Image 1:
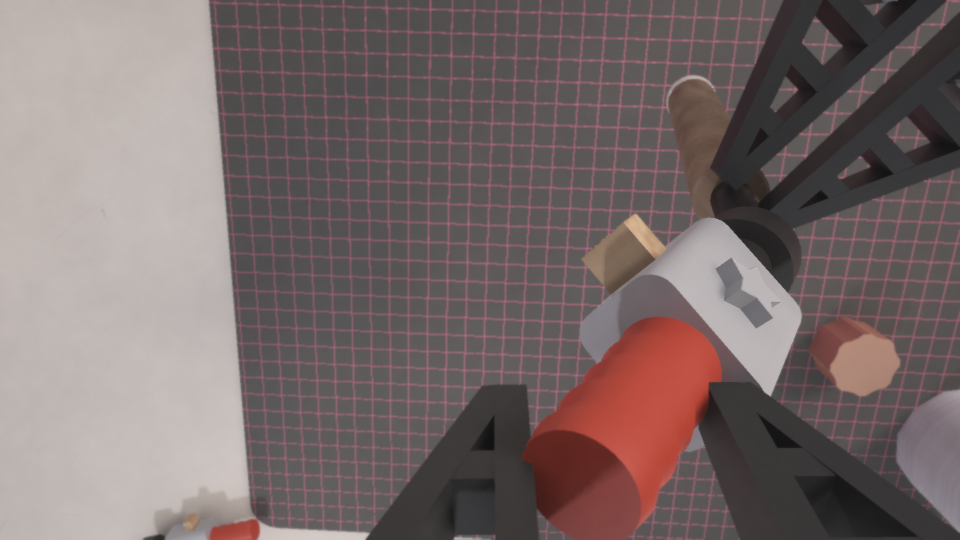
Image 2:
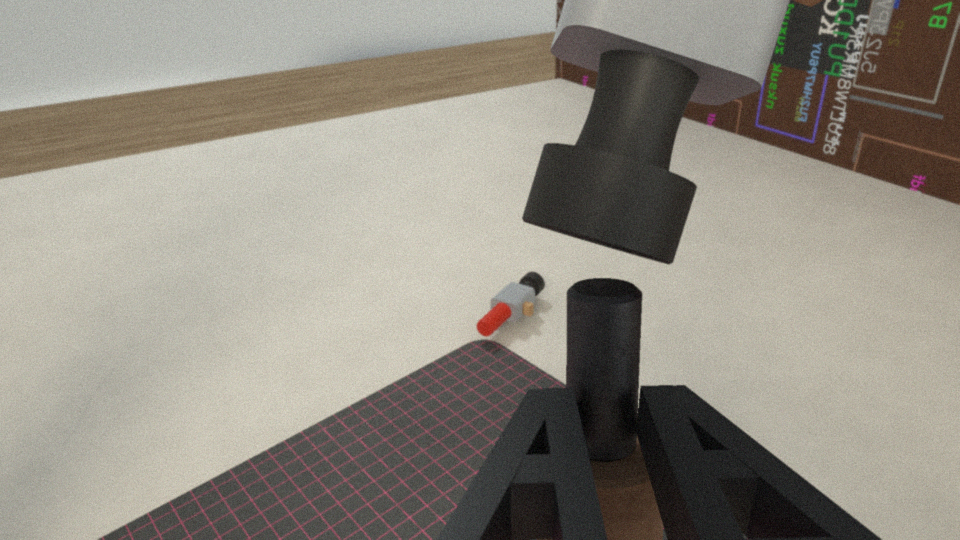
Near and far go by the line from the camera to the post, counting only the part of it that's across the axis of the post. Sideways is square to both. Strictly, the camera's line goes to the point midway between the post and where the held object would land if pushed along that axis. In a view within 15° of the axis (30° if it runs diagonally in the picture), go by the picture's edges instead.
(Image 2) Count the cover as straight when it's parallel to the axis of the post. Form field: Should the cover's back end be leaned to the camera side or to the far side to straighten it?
The back end should be leaned 15° to the camera side.

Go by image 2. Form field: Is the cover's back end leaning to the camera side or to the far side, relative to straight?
The back end leans 15° to the far side.

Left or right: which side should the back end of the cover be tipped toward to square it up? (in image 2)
Left

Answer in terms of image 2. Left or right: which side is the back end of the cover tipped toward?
Right

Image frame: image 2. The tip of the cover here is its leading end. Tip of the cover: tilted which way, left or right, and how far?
16° to the left

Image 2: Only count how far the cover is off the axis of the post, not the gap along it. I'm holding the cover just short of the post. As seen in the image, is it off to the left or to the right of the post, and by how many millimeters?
To the left, 1.0 mm

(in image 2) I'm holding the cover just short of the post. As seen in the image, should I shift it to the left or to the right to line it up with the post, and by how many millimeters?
To the right, 1.0 mm

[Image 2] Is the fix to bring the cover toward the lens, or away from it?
Toward the lens, 1.0 mm.

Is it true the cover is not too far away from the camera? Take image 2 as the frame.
No

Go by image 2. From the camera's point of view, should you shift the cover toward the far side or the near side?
The near side
